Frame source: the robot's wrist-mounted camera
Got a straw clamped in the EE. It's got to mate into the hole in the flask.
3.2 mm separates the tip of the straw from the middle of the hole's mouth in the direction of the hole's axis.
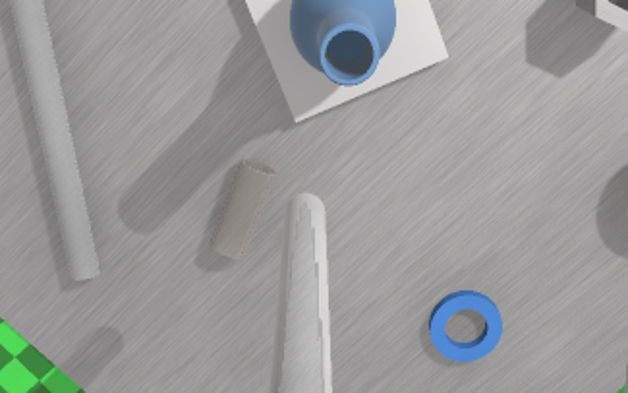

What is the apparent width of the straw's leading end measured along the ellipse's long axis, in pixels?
40
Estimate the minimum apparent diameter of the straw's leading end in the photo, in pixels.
39
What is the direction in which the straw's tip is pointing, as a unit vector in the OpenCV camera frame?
[0.06, -0.41, 0.91]
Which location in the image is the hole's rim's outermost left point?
(324,55)
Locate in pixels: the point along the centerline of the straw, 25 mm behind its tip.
(304,242)
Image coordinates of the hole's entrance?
(349,55)
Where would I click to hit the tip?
(304,212)
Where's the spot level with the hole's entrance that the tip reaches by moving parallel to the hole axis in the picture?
(305,209)
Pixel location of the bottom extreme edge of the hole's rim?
(348,80)
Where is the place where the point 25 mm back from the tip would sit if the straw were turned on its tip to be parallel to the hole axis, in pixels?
(304,244)
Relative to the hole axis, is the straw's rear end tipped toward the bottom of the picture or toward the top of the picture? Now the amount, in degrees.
1° up
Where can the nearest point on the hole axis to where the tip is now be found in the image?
(349,57)
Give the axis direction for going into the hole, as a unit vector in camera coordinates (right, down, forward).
[0.06, -0.43, 0.90]
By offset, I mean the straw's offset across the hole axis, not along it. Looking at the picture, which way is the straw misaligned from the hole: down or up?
Down
